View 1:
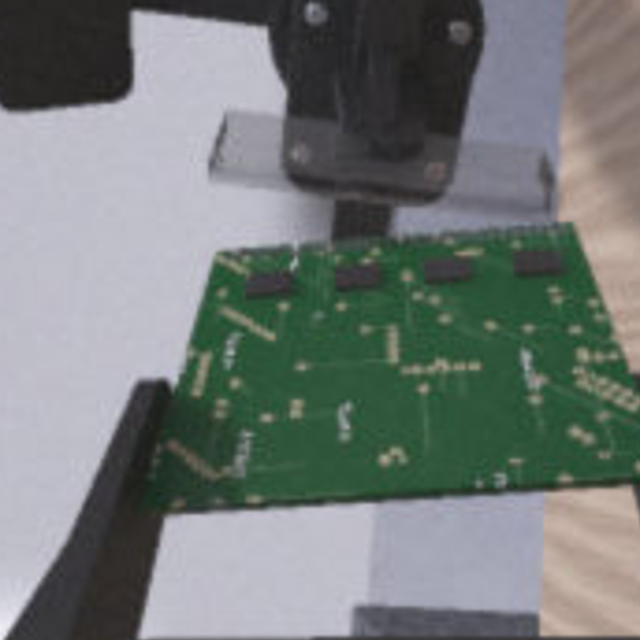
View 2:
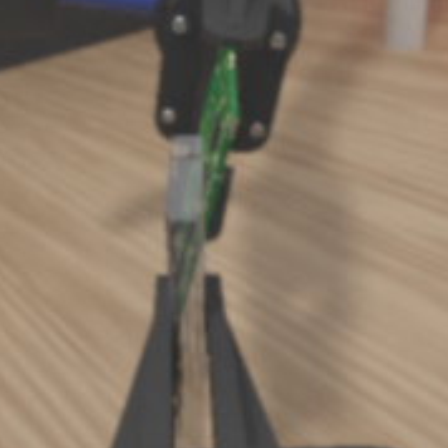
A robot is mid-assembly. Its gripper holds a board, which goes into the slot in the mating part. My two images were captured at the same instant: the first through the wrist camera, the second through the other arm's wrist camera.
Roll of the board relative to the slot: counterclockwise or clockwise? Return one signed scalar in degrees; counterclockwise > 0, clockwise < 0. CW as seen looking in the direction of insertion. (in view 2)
+13
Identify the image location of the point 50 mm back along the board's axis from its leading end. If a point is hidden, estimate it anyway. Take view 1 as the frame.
(399, 443)
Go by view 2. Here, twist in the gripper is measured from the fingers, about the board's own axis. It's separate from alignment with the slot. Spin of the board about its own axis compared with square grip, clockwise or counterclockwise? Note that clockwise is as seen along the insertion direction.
Counterclockwise
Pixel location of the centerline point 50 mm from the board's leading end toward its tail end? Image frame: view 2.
(204, 129)
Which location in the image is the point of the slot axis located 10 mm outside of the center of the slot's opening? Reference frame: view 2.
(192, 240)
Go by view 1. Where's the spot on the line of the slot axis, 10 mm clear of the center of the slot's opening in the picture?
(386, 217)
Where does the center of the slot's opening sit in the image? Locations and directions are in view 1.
(386, 191)
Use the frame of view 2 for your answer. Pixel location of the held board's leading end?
(202, 234)
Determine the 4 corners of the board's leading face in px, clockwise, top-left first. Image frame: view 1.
(221, 249), (566, 221), (566, 229), (223, 257)
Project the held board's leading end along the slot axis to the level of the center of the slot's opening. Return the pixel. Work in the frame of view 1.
(391, 202)
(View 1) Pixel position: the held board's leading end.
(392, 239)
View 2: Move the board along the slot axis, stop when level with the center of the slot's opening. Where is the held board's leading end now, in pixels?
(201, 275)
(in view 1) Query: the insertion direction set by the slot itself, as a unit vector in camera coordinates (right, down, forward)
[0.01, -0.51, 0.86]
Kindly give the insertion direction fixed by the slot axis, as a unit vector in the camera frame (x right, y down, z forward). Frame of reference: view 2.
[-0.03, 0.56, -0.83]
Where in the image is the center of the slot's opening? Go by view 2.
(191, 270)
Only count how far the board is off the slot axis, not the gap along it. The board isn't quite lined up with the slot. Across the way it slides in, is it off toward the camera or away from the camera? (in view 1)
away
